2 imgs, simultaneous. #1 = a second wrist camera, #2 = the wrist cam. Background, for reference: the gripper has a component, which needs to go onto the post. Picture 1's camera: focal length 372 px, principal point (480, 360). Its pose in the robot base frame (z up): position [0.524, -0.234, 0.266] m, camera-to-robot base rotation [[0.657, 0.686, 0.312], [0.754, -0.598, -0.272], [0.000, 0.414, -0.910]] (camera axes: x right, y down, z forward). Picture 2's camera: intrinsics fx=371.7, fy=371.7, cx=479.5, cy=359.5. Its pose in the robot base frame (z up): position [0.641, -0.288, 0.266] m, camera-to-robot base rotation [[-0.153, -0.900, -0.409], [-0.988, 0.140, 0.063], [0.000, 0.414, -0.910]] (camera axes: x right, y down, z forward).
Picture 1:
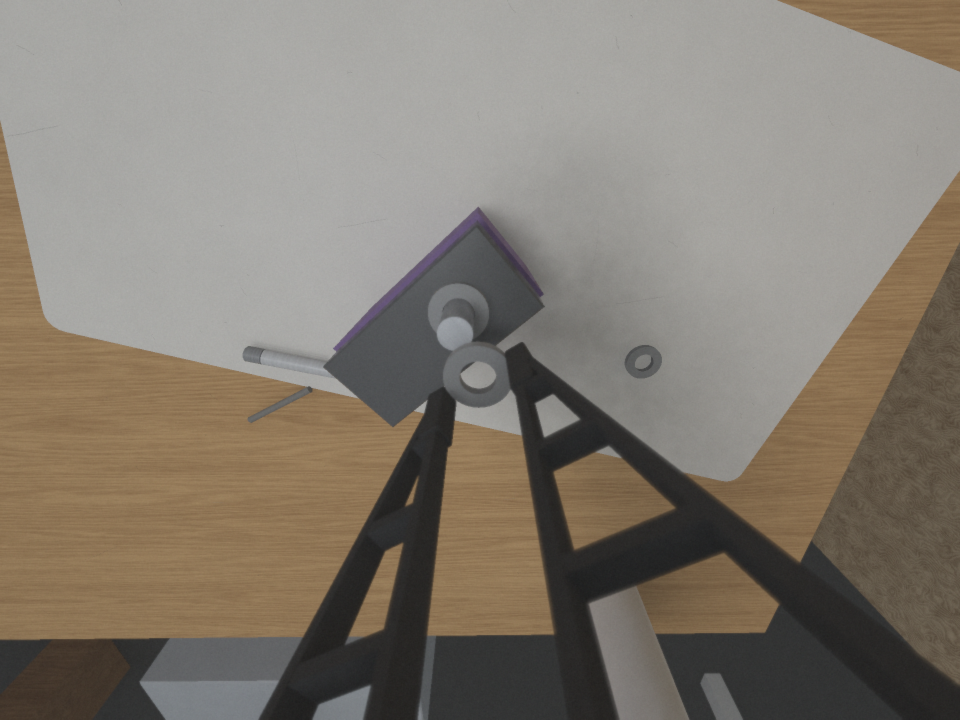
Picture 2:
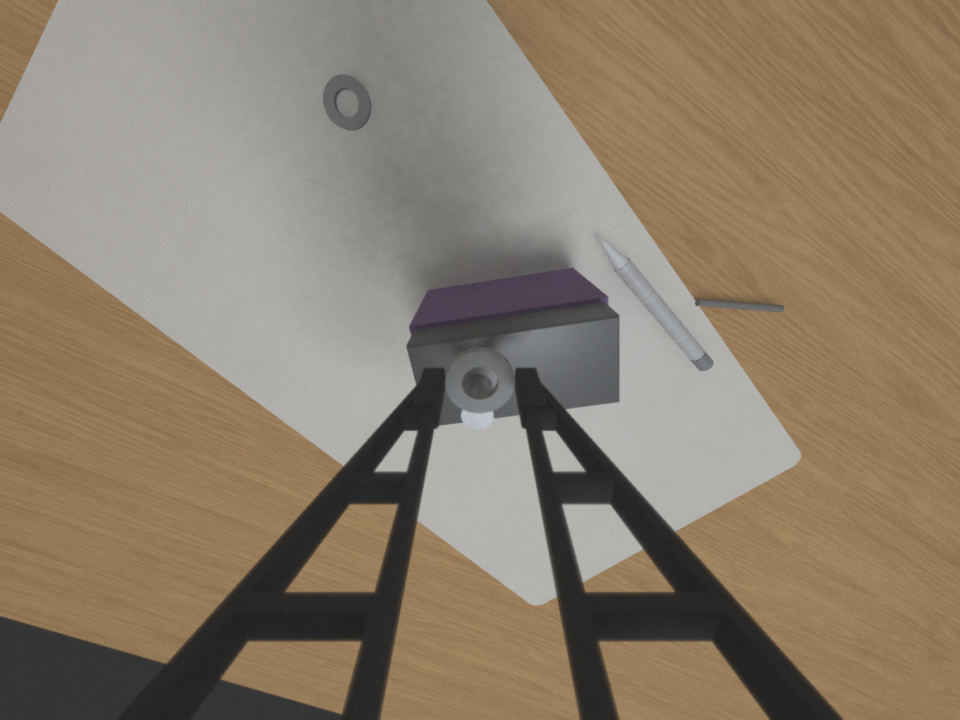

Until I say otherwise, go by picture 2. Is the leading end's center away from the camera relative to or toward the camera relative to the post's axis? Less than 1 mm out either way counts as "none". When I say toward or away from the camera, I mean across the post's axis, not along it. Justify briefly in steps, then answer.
Picture 2: leading end at (479, 378), post at (477, 416)
Picture 1: leading end at (478, 372), post at (454, 334)
Let g be the gap along the axis, d the offset away from picture 2's camera, and s the offset to the right in picture 2
s ≈ 0.8 mm
In picture 2 it looks -14.9 mm out along the axis: 0.55 g + 0.84 d = -14.9
In picture 1 it looks 13.4 mm out along the axis: 0.36 g - 0.69 d + 0.63 s = 13.4
Solving: g = 0.8 mm, d = -18.3 mm
Answer: Toward
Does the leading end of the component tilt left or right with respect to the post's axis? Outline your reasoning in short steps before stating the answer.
Leading end at (479, 378)
10 mm back along its center line: (481, 390)
If it were straight, that would be at (479, 390)
The difference has a component of 1.4 px right
At about 2.67 px/mm, that's 1.4 / 2.67 = 0.5 mm
Its tail end leans asin(0.5 / 10) = 3° that way, so its leading end points left
Answer: Left
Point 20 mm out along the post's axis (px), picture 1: (451, 355)
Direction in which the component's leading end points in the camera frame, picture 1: [0.04, -0.44, 0.90]
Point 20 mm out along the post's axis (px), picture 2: (477, 445)
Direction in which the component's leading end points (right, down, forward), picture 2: [-0.05, -0.41, 0.91]
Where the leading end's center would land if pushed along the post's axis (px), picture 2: (479, 377)
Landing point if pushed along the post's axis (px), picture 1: (478, 371)
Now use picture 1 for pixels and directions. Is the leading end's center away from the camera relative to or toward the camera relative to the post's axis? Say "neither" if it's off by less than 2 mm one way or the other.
Away
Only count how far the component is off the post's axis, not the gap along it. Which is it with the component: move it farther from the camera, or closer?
Move it closer to the camera, 15.2 mm.
